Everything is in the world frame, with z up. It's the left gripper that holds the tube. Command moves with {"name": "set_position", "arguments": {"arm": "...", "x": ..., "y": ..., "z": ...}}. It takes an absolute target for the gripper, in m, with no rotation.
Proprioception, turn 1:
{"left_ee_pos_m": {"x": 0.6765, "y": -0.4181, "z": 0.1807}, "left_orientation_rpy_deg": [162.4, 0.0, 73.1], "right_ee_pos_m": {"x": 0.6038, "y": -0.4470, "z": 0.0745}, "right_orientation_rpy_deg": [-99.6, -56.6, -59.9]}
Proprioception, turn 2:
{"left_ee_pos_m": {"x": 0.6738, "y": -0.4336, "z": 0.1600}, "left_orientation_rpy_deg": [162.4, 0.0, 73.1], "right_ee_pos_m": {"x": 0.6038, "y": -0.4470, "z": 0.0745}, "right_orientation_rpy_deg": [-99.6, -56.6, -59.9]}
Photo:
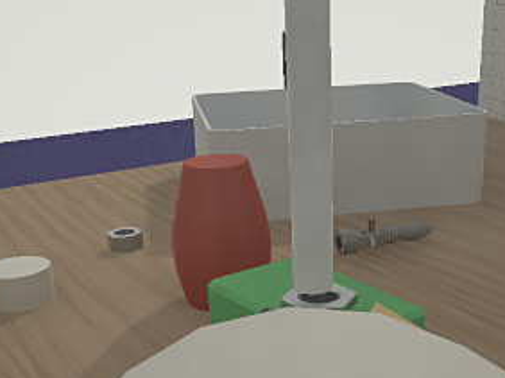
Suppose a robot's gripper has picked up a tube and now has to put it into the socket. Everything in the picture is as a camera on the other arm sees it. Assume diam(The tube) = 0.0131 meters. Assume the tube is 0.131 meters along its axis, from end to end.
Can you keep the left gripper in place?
{"name": "set_position", "arguments": {"arm": "left", "x": 0.6738, "y": -0.4336, "z": 0.1600}}
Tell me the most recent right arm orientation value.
[-99.6, -56.6, -59.9]
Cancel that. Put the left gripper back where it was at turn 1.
{"name": "set_position", "arguments": {"arm": "left", "x": 0.6765, "y": -0.4181, "z": 0.1807}}
